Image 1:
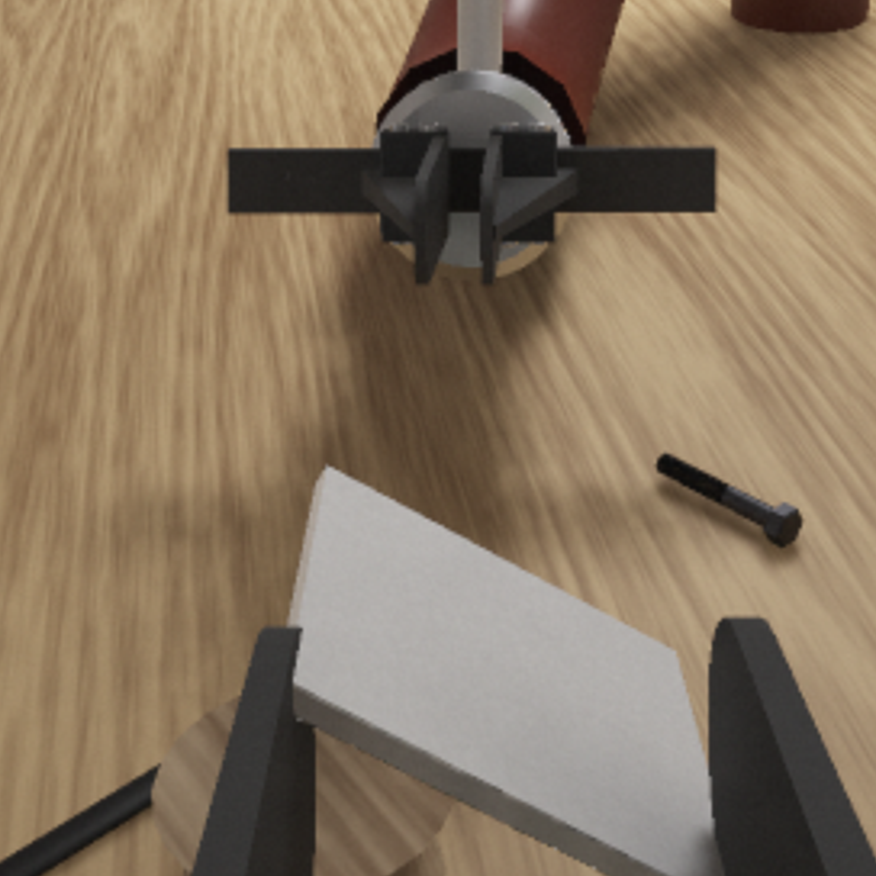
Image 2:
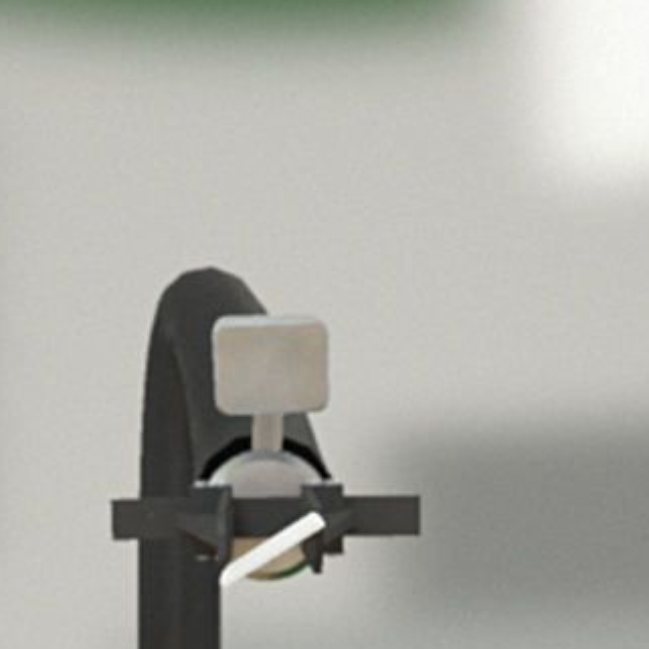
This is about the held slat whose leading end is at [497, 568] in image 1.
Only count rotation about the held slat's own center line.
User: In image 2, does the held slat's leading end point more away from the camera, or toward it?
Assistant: Toward

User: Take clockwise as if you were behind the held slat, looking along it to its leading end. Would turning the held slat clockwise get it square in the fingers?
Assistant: No
